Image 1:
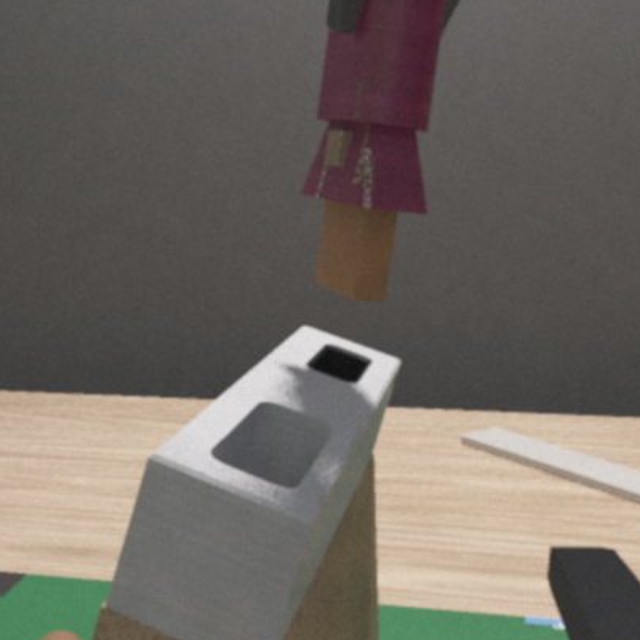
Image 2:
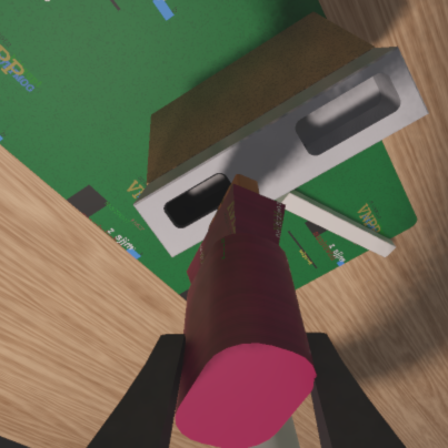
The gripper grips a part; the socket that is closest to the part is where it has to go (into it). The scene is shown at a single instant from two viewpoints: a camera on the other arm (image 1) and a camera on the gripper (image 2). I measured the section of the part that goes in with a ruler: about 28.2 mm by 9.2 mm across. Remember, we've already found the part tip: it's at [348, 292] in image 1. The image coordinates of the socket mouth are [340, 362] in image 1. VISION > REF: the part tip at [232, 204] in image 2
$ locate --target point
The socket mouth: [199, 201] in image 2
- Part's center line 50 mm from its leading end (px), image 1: [373, 106]
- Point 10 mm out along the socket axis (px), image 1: [350, 329]
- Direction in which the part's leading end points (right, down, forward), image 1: [-0.13, 0.99, 0.00]
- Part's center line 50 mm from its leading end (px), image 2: [237, 293]
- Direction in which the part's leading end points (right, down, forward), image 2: [-0.05, -0.45, 0.89]
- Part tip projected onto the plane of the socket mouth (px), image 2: [233, 186]
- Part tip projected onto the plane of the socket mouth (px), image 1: [323, 374]

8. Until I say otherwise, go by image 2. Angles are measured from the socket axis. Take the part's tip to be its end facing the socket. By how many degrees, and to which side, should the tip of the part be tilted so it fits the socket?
4.5° to the right

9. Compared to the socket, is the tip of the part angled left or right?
Left.

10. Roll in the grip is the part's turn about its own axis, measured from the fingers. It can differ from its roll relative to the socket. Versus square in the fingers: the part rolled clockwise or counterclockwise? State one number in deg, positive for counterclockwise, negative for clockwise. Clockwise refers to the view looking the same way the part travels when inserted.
-26.5

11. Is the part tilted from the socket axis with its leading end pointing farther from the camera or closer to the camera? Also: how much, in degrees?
Closer, 8.8°

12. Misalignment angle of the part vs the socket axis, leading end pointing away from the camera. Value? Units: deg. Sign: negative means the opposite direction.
-8.8

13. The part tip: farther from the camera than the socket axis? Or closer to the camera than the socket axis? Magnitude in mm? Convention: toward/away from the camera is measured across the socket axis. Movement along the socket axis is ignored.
Closer, 10.1 mm

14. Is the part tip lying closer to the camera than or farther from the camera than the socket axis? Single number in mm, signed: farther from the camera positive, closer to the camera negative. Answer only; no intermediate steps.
-10.1

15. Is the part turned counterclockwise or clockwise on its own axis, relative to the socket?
Counterclockwise
